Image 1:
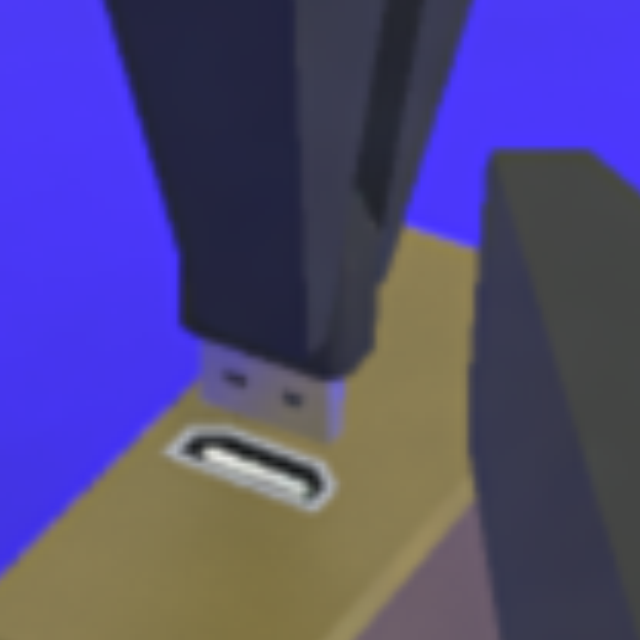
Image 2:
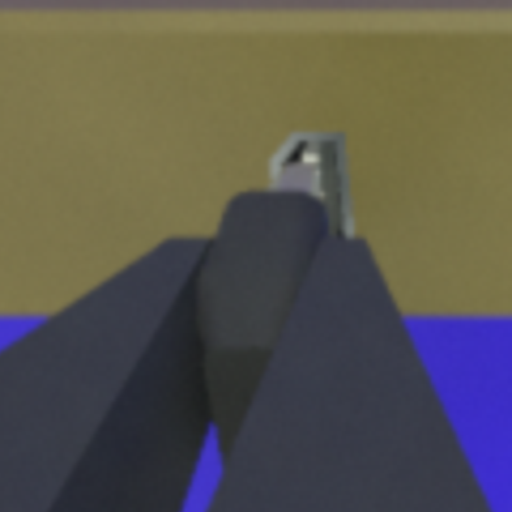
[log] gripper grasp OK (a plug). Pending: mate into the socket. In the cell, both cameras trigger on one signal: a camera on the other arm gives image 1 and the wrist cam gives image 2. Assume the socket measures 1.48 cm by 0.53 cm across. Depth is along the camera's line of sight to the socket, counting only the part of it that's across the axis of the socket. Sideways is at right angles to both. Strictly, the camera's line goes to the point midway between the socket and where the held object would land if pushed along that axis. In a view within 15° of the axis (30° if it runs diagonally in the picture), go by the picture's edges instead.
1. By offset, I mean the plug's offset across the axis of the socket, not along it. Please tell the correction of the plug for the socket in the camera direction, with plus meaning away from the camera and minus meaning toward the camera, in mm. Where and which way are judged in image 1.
+0.9 mm

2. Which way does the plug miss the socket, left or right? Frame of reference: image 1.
right

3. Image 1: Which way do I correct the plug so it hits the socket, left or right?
left
